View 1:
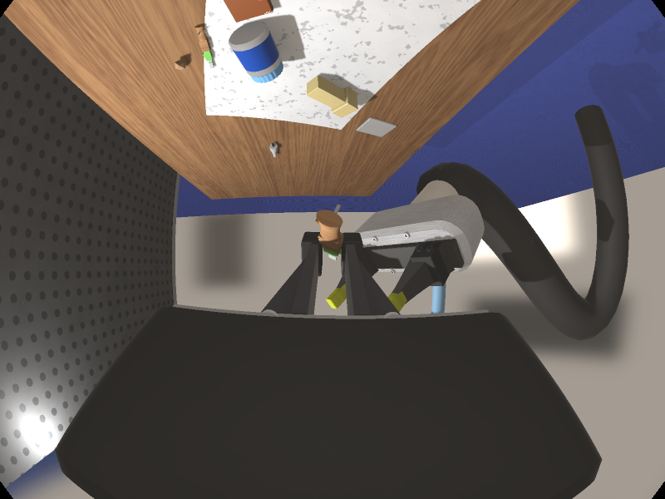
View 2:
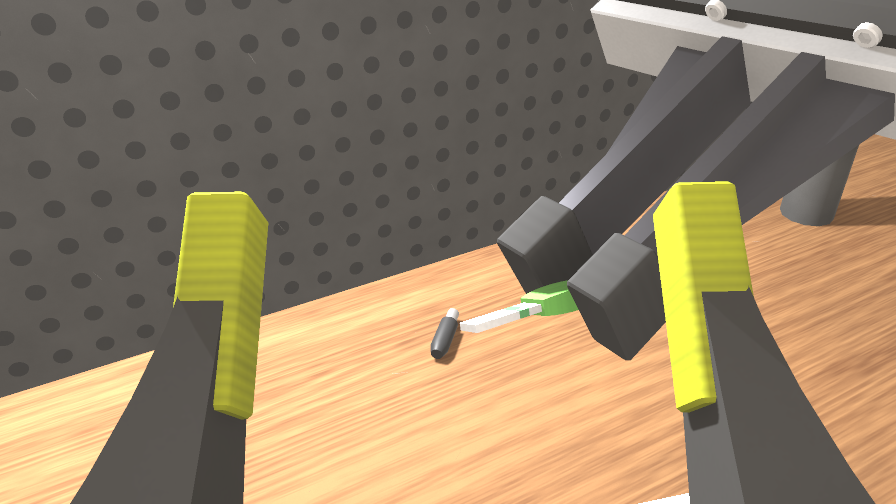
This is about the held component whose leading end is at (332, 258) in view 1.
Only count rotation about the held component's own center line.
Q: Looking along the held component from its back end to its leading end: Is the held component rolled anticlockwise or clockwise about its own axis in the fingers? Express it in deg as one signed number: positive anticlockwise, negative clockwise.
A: -23
